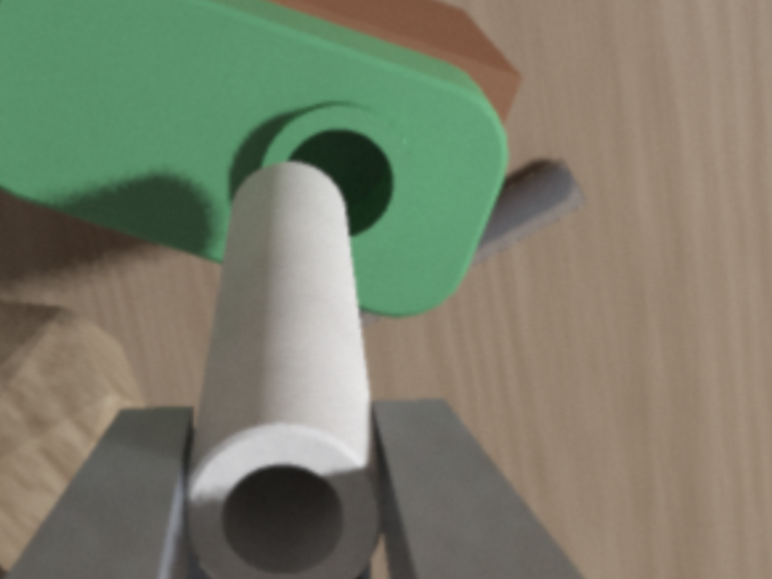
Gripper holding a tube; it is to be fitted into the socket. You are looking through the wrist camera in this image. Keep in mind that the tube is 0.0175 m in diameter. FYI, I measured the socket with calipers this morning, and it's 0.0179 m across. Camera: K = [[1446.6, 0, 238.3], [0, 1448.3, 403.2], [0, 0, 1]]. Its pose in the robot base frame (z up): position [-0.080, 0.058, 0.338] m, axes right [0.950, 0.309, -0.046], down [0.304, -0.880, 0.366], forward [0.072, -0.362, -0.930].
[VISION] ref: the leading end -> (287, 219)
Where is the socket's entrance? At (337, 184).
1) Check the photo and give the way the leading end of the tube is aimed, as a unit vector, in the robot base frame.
[-0.01, 0.00, -1.00]

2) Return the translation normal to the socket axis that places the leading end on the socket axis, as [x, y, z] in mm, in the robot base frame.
[6.6, 4.6, 0.0]

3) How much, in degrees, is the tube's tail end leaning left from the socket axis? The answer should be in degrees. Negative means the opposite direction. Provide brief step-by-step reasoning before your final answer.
Leading end at (287, 219)
50 mm back along its center line: (285, 325)
If it were straight, that would be at (281, 322)
The difference has a component of 4.4 px right
At about 8.37 px/mm, that's 4.4 / 8.37 = 0.5 mm
Its tail end leans asin(0.5 / 50) = 1° that way, so its leading end points left
Final answer: -1

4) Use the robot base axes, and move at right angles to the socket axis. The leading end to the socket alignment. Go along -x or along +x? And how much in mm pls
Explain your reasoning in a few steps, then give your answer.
Move right ≈ 7.7 mm, along [0.95, 0.31, 0.00]
Move toward the bottom of the picture ≈ -2.3 mm, along [0.31, -0.95, 0.00]
x: 7.7 × 0.95 + -2.3 × 0.31 = 6.6 mm
Final answer: 6.6 mm +x

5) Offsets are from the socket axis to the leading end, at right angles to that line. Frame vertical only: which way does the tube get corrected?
Toward the top

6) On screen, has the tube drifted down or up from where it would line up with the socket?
Down

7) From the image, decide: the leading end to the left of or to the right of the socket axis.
left

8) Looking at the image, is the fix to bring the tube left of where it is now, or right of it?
The fix is to bring it right.

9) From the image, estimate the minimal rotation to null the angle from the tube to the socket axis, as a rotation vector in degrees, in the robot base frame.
[0, -1, 0]
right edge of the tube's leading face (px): (345, 219)
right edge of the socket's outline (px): (393, 185)
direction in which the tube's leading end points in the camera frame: [0.04, -0.37, 0.93]
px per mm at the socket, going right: 6.3
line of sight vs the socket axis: 13°
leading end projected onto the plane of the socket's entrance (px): (288, 198)
